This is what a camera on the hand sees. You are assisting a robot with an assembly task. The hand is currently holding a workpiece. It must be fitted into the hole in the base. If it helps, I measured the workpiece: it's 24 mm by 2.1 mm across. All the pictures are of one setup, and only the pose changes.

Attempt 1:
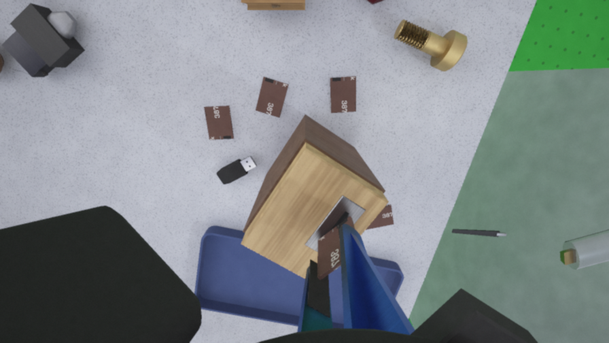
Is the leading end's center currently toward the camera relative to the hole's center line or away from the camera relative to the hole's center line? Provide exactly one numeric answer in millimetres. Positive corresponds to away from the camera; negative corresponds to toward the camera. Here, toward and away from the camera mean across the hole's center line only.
0.0
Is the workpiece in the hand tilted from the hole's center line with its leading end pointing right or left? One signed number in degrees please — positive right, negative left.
+3
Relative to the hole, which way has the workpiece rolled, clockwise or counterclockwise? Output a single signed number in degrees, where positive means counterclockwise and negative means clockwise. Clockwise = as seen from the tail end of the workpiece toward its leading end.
-14
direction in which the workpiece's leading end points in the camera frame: [0.06, -0.32, 0.95]

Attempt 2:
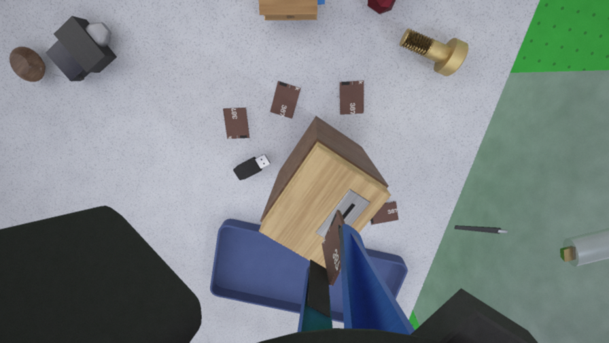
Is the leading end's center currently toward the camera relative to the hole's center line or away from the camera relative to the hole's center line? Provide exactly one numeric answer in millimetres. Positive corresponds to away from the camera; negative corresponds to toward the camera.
-6.6
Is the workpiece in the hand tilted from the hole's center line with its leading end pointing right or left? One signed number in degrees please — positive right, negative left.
-5
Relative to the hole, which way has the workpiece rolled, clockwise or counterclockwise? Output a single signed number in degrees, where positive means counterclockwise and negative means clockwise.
+14
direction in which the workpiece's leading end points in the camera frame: [-0.05, -0.37, 0.93]

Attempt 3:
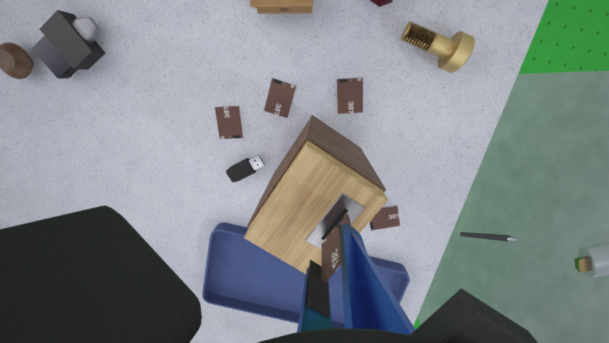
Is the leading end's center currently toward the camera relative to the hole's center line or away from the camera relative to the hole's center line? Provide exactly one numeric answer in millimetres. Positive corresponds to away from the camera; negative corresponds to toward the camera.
0.0
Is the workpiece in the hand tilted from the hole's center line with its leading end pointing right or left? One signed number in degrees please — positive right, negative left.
0
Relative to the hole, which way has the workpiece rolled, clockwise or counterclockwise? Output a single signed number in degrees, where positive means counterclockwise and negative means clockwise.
0
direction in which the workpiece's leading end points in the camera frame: [0.06, -0.32, 0.95]

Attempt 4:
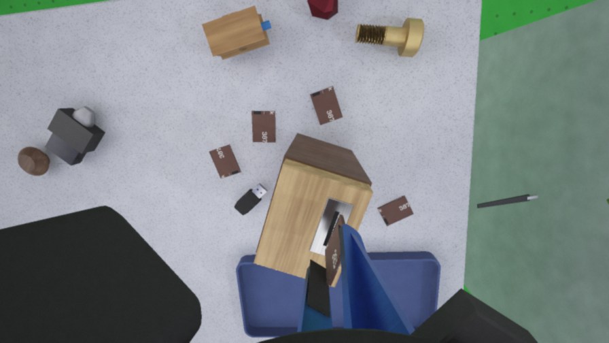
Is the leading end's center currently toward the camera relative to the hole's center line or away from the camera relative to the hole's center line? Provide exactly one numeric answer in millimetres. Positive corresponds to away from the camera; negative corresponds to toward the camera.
-2.9
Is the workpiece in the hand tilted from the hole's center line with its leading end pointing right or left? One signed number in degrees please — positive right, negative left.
-1
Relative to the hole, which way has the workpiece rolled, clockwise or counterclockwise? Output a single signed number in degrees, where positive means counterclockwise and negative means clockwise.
-2
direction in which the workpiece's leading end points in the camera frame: [0.04, -0.23, 0.97]

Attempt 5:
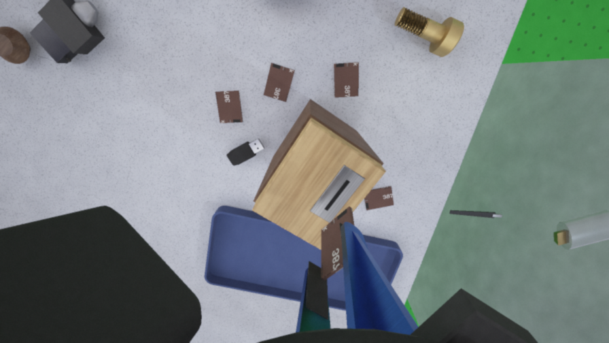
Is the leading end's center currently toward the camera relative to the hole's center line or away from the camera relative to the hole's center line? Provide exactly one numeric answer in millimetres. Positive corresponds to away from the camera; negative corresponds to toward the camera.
+3.2
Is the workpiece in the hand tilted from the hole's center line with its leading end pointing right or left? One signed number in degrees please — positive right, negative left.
+5
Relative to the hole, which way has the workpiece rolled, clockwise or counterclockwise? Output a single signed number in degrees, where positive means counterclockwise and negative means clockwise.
-4
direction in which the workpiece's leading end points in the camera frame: [0.05, -0.58, 0.81]

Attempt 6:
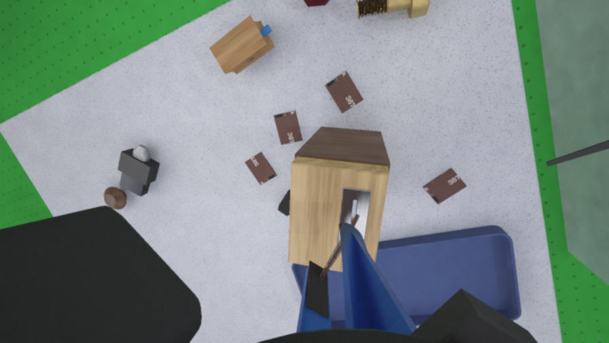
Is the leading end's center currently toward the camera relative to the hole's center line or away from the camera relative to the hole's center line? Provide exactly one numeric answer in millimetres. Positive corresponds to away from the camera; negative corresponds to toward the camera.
+1.9
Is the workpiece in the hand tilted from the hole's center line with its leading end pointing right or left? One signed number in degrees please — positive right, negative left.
+11
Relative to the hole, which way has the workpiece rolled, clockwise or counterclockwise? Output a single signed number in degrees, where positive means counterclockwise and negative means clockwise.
-22
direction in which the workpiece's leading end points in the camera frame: [0.40, -0.30, 0.87]

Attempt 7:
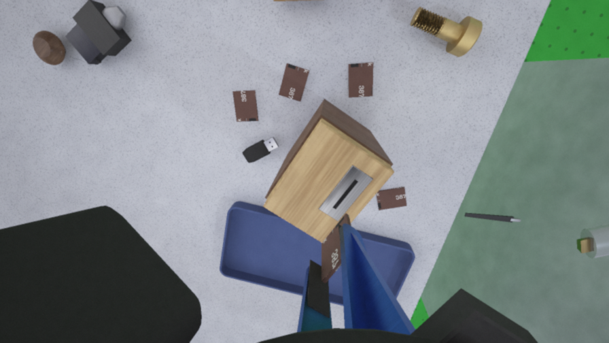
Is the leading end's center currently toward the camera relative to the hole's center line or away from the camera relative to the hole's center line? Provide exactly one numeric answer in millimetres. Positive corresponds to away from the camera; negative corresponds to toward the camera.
+8.6
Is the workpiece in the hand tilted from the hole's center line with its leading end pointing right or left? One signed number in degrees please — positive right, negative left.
-2
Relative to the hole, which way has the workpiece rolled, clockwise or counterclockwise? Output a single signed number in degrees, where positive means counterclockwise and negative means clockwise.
0
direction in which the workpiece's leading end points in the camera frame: [0.06, -0.32, 0.95]

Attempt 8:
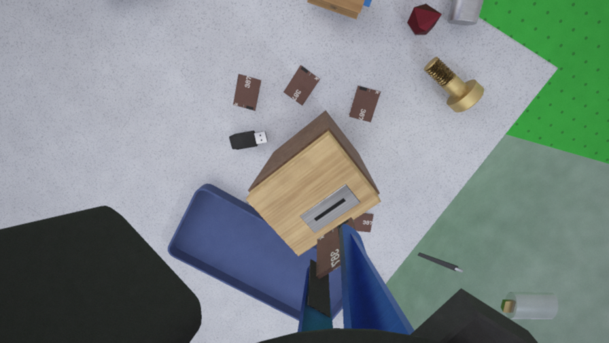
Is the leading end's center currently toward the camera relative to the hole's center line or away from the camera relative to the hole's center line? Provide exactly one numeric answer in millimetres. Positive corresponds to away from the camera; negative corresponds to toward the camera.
0.0
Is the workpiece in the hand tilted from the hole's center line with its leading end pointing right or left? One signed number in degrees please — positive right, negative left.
0
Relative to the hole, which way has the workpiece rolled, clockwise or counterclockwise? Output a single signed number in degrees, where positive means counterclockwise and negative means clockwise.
-1
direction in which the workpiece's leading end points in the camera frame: [0.06, -0.32, 0.95]
